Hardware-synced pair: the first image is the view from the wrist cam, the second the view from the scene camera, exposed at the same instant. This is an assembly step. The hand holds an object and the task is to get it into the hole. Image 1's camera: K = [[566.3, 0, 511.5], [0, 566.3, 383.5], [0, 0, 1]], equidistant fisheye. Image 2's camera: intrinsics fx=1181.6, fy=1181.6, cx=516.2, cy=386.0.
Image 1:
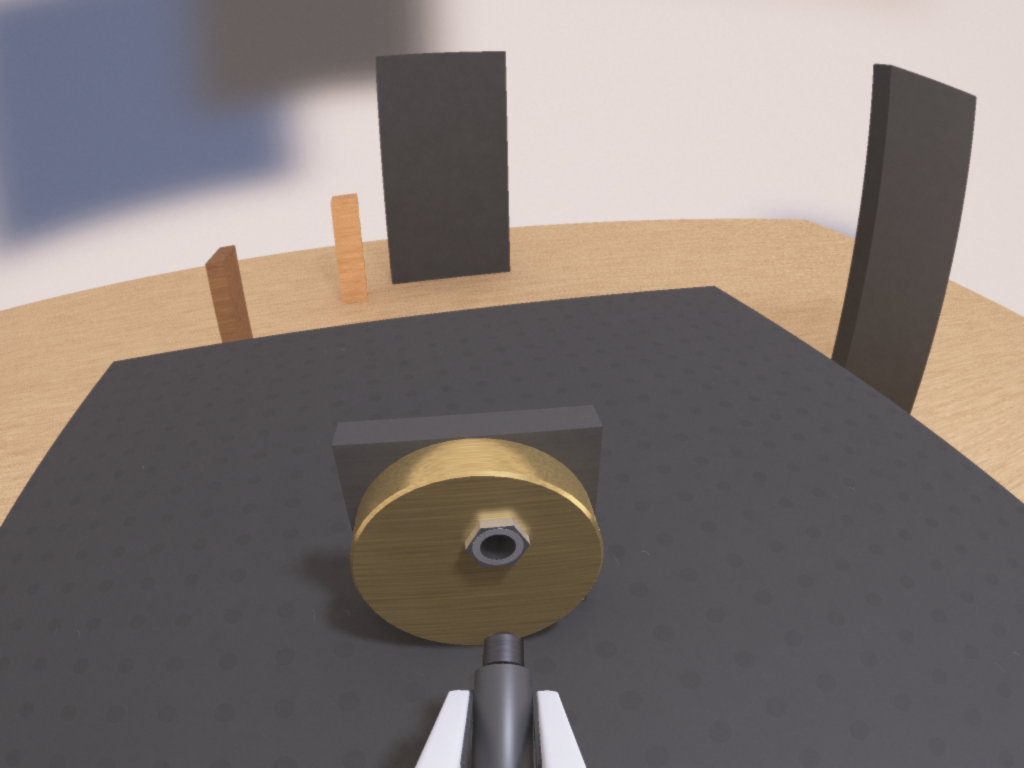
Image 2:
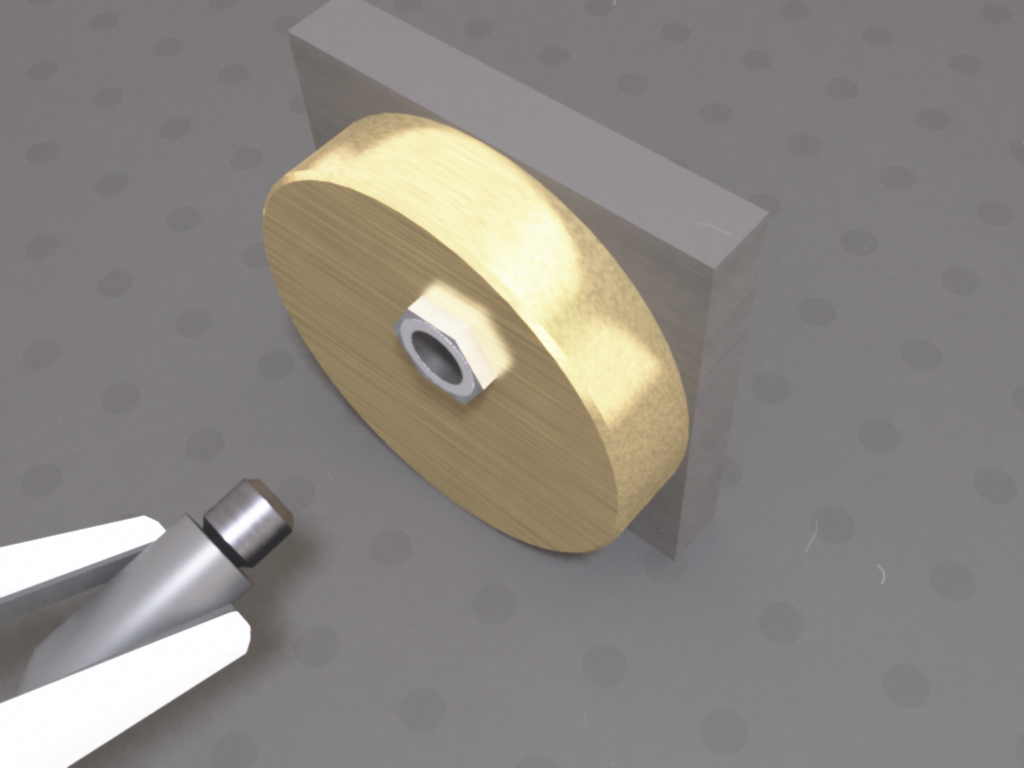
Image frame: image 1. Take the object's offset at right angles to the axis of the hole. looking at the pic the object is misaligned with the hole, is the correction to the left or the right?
to the right
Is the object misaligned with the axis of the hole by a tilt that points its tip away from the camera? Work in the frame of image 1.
no
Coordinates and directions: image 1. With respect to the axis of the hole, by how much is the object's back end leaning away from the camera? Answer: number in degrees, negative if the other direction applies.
9
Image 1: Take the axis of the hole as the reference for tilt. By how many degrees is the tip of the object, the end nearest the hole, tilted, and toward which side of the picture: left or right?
7° to the right
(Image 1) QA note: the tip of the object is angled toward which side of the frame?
Right
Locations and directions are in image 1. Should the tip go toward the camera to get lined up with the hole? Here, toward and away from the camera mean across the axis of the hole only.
yes
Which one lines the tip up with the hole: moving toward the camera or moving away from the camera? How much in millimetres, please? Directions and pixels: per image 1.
toward, 1 mm
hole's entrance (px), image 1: [498, 547]
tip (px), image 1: [503, 637]
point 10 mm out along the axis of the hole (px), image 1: [500, 565]
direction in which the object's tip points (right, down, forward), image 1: [0.00, -0.62, 0.78]
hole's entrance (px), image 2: [436, 357]
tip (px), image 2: [276, 497]
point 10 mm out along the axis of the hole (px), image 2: [403, 389]
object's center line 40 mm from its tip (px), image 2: [110, 648]
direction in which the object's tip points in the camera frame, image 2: [0.71, -0.67, 0.23]
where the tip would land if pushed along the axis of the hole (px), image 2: [430, 356]
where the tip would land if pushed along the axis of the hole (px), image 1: [492, 549]
